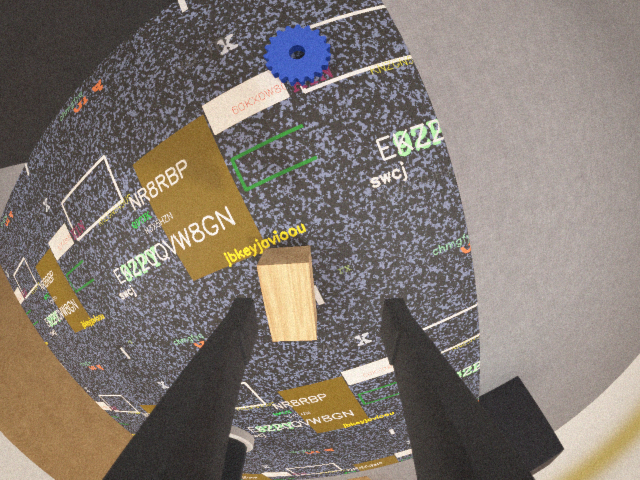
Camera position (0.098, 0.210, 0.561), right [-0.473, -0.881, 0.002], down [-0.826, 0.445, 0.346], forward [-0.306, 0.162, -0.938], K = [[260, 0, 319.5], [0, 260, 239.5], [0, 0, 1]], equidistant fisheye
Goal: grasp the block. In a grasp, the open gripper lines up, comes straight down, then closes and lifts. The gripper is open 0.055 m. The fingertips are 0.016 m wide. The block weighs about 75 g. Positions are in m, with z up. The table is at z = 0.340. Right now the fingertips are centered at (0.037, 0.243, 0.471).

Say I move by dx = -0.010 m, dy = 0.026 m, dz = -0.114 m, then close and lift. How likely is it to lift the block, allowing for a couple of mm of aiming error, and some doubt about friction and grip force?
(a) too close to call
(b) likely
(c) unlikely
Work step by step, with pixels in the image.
Open fingertips: (267, 255) and (330, 255)
Their height above the table: 0.017 m
Way in: a finger hits the block at (258, 275).
Answer: c

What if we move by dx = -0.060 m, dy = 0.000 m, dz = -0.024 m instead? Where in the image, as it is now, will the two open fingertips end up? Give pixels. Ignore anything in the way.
(320, 360) and (406, 356)

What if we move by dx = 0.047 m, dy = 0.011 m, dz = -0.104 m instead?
(242, 192) and (313, 190)
